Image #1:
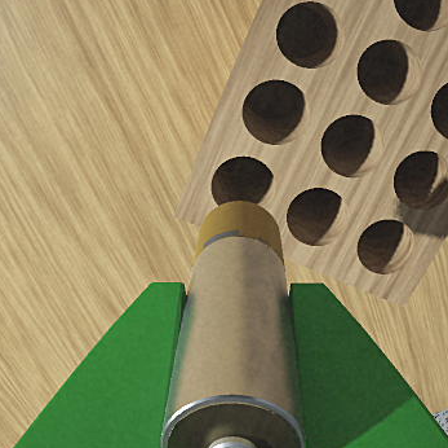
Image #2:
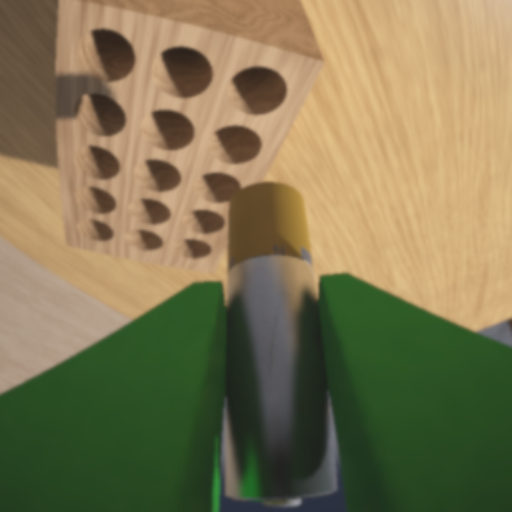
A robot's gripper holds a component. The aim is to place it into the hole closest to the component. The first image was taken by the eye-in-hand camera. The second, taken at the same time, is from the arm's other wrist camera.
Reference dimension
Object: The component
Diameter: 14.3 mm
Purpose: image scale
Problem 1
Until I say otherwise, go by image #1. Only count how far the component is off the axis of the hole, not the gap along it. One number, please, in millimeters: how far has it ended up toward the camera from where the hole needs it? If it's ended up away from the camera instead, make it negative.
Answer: +1.6 mm

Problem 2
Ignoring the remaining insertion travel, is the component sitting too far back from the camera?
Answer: No.
